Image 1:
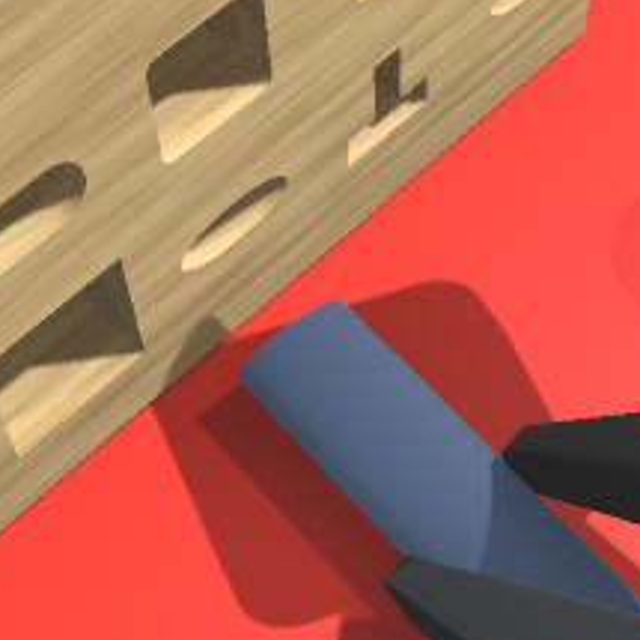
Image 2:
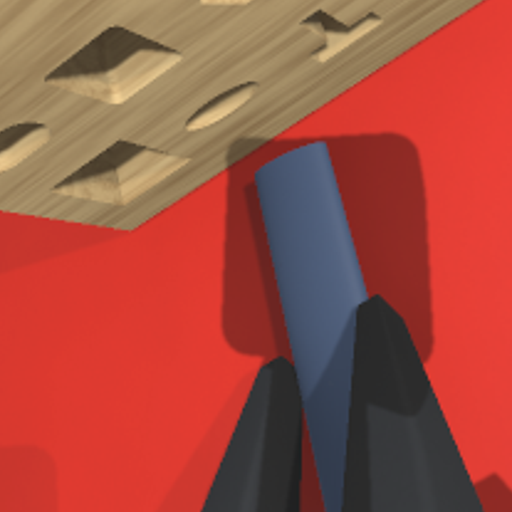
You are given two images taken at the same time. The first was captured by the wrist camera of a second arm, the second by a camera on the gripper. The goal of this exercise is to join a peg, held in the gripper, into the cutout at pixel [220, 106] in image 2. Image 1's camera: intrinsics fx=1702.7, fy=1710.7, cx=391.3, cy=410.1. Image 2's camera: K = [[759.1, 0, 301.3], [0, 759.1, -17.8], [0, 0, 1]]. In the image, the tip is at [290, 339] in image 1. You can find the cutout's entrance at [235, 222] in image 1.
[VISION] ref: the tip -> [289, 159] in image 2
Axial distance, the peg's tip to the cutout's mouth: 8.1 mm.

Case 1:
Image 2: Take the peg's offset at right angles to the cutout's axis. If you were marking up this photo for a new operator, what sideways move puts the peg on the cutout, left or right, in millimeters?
Left, 10.0 mm
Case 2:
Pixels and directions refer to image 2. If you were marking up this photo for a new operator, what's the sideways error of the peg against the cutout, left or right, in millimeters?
Right, 10.0 mm
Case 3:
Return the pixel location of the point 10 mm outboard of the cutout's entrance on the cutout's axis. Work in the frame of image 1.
[290, 267]
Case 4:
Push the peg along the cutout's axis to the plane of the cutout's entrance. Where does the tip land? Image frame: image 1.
[249, 305]
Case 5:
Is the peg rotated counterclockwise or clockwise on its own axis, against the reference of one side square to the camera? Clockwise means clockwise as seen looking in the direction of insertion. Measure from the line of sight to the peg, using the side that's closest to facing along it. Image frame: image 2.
counterclockwise
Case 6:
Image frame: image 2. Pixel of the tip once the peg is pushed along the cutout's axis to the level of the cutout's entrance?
[278, 127]
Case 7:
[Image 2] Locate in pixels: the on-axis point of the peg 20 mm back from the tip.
[312, 254]
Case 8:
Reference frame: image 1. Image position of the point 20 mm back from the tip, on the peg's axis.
[385, 437]
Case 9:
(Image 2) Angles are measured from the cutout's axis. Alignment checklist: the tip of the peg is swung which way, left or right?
right
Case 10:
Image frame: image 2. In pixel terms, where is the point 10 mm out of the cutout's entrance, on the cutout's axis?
[233, 150]
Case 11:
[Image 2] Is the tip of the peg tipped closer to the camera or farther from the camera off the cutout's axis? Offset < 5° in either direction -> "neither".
neither
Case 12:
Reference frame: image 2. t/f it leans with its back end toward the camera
false
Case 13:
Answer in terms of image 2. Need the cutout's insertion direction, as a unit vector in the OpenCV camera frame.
[-0.31, -0.75, 0.59]
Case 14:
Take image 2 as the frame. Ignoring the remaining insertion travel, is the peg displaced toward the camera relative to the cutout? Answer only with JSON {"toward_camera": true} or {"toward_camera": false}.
{"toward_camera": false}
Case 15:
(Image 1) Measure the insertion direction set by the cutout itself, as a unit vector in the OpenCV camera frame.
[-0.72, -0.60, 0.35]
